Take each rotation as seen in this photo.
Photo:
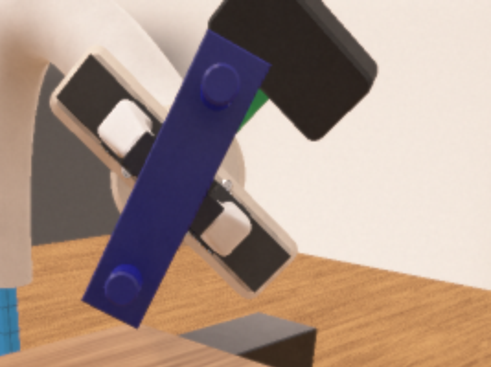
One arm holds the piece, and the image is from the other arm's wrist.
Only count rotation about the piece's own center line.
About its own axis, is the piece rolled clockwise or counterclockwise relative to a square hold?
counterclockwise
